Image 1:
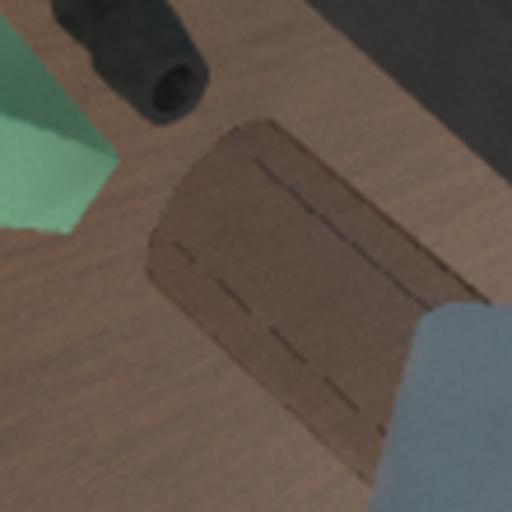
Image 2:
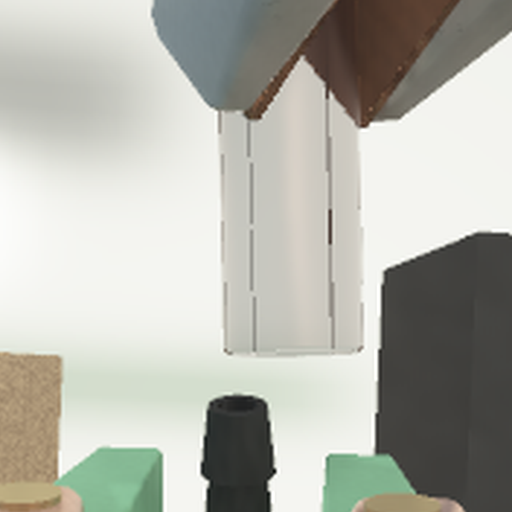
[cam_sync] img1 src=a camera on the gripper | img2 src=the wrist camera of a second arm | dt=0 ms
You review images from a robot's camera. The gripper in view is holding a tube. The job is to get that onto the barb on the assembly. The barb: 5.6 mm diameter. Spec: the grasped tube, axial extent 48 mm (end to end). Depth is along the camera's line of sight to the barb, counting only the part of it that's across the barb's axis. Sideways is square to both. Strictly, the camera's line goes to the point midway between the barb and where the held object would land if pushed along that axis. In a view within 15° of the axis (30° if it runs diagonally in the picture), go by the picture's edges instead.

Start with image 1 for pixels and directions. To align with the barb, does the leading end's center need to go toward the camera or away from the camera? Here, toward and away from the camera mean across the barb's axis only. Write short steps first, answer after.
Image 1: leading end at (212, 199), barb at (174, 89)
Image 2: leading end at (293, 354), barb at (237, 405)
Let g be the gap along the axis, d the offset away from image 1's camera, and s the offset to the right in image 1
s ≈ -2.0 mm
In image 1 it looks 5.9 mm out along the axis: 0.7 g + 0.72 d + 0.01 s = 5.9
In image 2 it looks 3.8 mm out along the axis: 0.94 g + 0.32 d + 0.14 s = 3.8
Solving: g = 2.3 mm, d = 6.0 mm
Answer: toward

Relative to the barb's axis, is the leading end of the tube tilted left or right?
left

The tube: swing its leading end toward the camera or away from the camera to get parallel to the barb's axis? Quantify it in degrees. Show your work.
If it were straight, the tube would be seen about 47° from end-on
It's seen about 66° from end-on
Its rear end leans 66 - 47 = 19° away from the camera, so its leading end points toward the camera
Answer: away, 19°

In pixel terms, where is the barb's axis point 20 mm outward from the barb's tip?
(360, 317)

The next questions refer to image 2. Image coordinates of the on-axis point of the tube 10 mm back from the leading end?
(290, 219)

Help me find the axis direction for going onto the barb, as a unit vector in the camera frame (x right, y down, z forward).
[0.00, 0.92, 0.39]

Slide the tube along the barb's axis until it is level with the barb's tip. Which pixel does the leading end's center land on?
(293, 382)

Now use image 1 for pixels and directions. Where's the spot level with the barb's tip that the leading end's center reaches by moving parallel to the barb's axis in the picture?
(194, 175)
